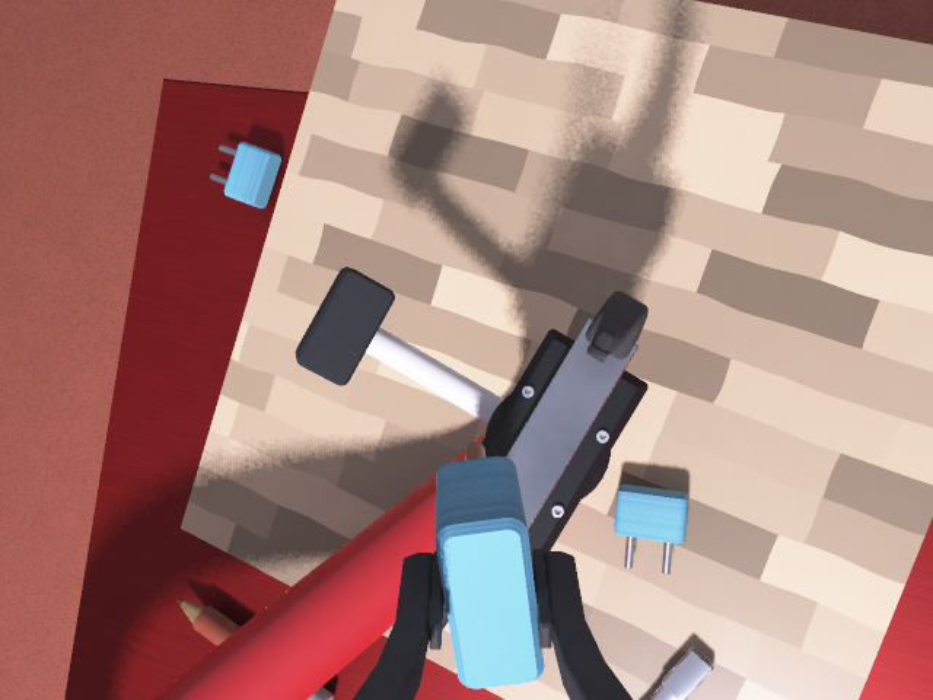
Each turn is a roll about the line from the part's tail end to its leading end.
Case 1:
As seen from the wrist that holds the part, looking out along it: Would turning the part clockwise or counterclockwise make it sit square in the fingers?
clockwise
